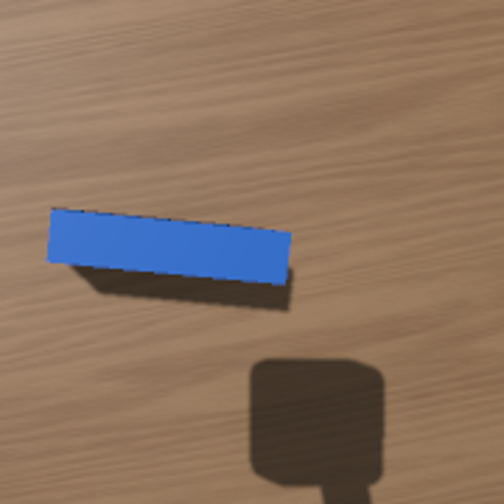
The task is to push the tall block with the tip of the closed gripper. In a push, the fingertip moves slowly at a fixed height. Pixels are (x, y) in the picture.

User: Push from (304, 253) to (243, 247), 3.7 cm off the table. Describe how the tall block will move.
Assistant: It slides along with almost no turn.
